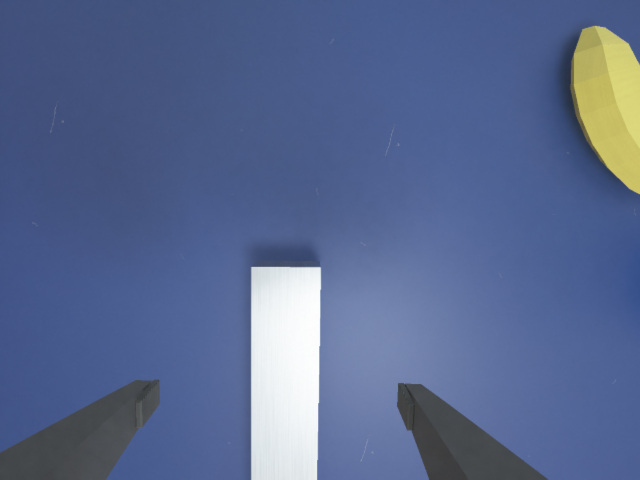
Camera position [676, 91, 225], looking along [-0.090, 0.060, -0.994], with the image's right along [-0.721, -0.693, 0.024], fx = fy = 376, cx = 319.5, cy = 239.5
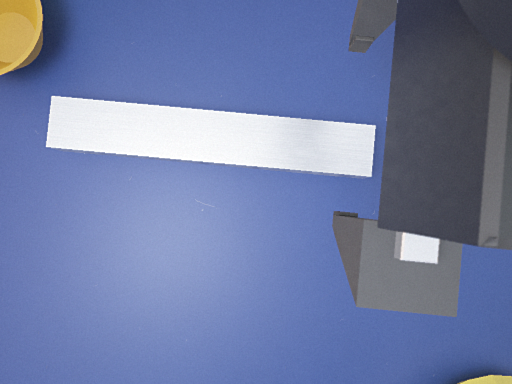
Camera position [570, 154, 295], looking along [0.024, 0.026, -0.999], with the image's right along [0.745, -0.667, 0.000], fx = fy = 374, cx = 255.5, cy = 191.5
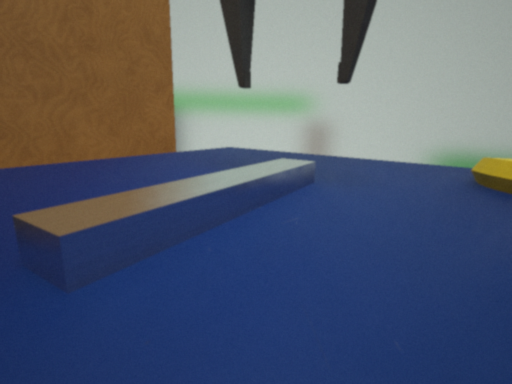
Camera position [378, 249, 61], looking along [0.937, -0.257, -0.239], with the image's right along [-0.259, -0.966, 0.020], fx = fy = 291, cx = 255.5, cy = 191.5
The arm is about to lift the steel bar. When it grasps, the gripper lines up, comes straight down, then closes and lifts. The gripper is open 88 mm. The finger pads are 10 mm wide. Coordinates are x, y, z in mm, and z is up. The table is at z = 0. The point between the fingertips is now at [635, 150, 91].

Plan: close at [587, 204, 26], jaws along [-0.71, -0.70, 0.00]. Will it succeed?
No
